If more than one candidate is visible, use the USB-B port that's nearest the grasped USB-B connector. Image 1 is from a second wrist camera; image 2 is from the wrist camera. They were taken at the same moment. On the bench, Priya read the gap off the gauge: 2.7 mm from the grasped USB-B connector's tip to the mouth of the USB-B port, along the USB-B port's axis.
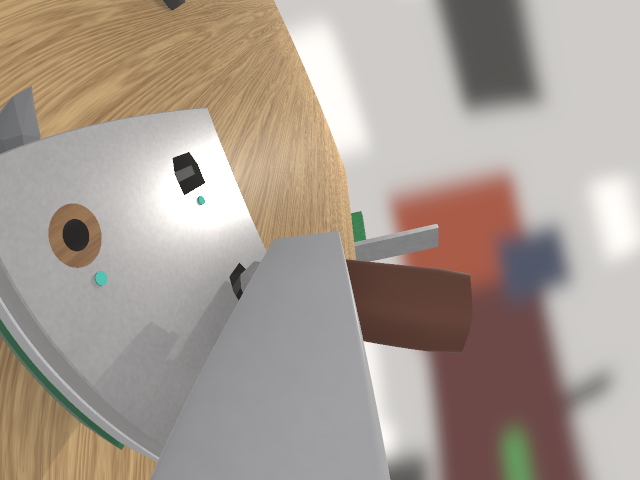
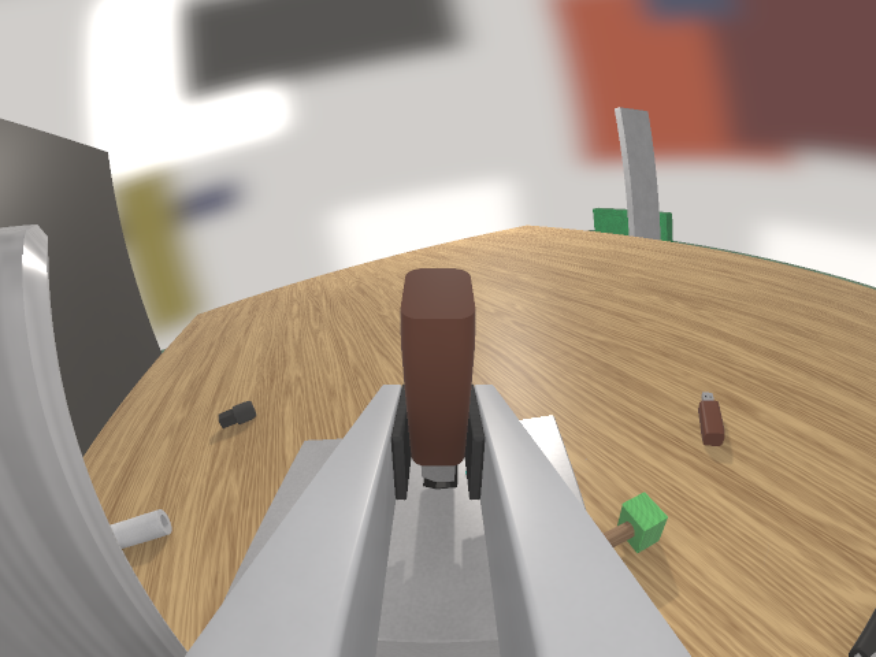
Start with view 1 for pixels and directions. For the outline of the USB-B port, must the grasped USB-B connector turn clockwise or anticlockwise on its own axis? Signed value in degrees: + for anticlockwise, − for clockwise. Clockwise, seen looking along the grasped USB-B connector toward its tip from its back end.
-2
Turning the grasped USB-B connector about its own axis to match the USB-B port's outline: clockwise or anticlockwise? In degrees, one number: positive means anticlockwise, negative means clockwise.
-2
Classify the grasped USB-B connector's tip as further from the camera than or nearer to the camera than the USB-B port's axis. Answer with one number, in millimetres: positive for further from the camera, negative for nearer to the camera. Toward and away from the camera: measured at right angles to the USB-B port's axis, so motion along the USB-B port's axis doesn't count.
0
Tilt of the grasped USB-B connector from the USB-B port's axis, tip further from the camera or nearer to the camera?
Further
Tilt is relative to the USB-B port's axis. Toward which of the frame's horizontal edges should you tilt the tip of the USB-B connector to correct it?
Toward the bottom edge
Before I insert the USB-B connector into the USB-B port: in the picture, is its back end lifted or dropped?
Dropped
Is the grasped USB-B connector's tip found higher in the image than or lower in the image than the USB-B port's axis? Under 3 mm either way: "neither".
neither
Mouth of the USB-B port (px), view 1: x=241, y=282
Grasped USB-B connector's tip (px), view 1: x=250, y=280
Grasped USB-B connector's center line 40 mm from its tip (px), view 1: x=428, y=308
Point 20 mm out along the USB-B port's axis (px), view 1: x=319, y=268
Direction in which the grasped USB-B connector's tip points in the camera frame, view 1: [-0.91, -0.08, 0.40]
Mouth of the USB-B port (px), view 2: x=440, y=475
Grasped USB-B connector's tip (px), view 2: x=437, y=467
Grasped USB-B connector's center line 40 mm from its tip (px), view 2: x=437, y=330
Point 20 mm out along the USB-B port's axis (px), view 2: x=423, y=407
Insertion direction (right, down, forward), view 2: [0.18, 0.91, 0.36]
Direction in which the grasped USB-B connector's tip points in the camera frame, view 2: [0.00, 0.79, 0.61]
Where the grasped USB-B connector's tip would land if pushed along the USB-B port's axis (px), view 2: x=439, y=475
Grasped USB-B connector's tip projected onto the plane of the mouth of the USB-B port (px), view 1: x=241, y=281
